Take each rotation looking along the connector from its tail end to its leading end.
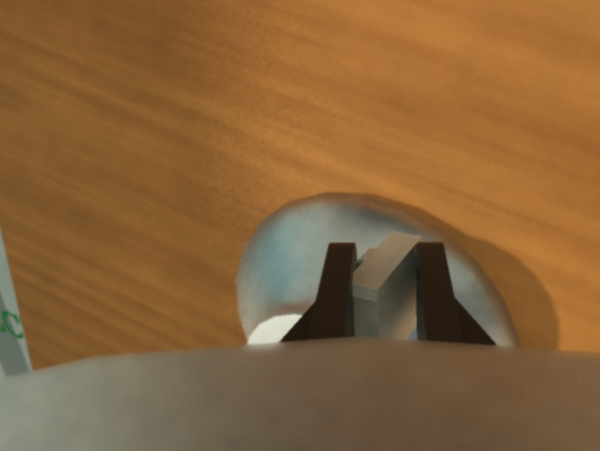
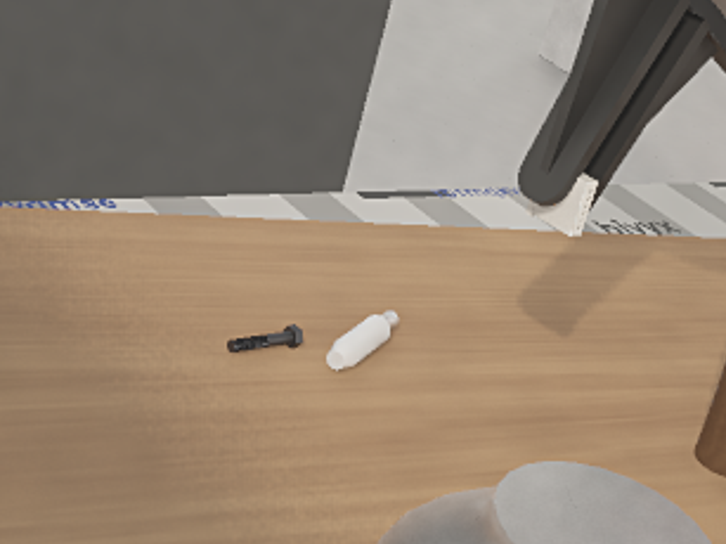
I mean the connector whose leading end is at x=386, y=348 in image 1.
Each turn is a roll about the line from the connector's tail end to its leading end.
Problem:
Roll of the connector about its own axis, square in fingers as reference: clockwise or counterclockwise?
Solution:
Clockwise
